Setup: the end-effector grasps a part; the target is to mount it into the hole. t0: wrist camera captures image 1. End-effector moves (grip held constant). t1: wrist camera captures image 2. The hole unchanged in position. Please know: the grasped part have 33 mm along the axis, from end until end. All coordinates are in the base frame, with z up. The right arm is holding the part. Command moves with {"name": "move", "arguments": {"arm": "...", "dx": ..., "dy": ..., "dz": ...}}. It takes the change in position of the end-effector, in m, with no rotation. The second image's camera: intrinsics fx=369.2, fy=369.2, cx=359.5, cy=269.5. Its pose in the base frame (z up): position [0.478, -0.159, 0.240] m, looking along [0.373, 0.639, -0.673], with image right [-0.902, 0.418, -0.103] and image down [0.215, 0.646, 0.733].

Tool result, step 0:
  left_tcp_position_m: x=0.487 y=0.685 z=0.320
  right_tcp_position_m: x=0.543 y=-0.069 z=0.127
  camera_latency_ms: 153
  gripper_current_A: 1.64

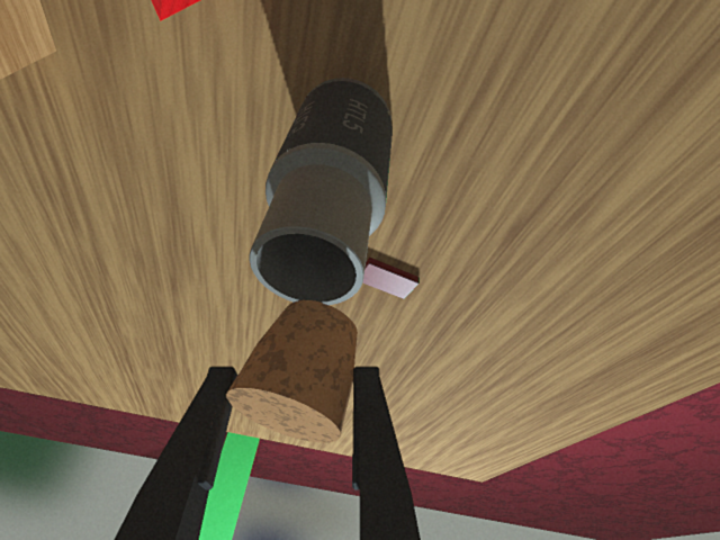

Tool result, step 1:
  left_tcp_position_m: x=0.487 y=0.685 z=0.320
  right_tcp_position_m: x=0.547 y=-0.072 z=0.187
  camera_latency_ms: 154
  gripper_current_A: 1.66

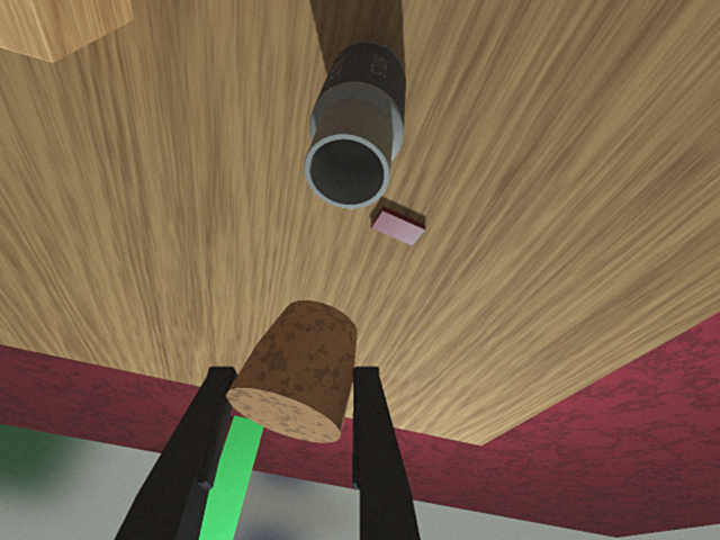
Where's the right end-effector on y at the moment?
-0.072 m
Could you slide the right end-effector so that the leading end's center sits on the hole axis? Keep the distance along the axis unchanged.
{"name": "move", "arguments": {"arm": "right", "dx": -0.007, "dy": -0.014, "dz": 0.000}}
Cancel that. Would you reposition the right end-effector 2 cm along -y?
{"name": "move", "arguments": {"arm": "right", "dx": 0.000, "dy": -0.020, "dz": 0.000}}
